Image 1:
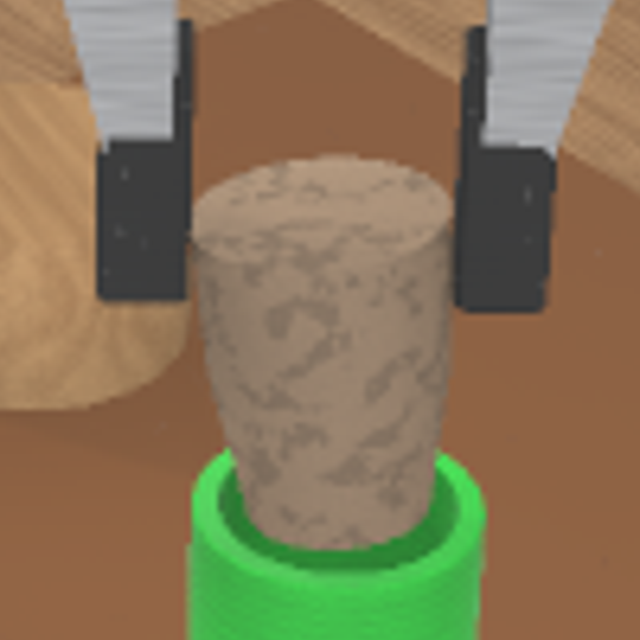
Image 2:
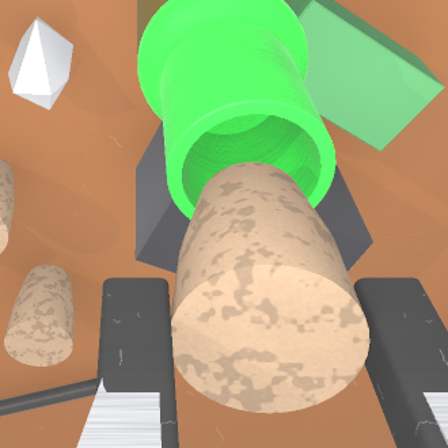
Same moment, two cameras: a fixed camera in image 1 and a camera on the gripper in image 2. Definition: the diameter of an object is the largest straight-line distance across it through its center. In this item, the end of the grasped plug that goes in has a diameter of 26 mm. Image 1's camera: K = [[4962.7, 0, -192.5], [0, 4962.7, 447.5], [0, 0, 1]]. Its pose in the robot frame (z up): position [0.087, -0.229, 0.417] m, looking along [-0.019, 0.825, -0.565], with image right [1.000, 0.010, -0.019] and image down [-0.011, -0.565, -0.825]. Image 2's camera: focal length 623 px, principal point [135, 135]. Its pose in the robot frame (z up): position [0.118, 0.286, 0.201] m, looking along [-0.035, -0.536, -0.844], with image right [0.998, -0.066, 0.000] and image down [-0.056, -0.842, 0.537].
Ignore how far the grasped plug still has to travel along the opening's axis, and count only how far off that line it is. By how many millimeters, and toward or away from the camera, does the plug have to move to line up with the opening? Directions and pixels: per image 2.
5.0 mm toward the camera.
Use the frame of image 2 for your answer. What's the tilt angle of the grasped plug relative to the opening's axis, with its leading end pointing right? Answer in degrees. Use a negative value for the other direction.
4
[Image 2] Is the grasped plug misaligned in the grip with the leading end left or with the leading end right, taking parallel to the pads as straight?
right
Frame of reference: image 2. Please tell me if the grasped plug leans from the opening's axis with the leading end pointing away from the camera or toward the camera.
away
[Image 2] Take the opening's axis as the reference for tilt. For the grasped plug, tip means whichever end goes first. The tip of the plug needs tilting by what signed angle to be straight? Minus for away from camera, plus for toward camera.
+7°
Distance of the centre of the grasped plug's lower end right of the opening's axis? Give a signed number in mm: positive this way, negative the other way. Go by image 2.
-1.7
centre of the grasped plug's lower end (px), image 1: [338, 504]
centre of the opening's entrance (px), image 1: [338, 503]
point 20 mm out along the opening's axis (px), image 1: [346, 350]
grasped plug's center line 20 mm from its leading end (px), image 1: [327, 340]
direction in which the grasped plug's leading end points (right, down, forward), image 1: [0.11, 0.88, 0.47]
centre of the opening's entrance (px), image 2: [251, 173]
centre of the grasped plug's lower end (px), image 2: [250, 207]
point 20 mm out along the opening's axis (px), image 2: [270, 246]
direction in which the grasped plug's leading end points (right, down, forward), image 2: [0.10, -0.44, 0.89]
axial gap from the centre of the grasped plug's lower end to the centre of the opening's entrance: 3.5 mm
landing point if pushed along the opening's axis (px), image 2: [247, 195]
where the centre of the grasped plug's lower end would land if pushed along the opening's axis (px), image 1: [337, 531]
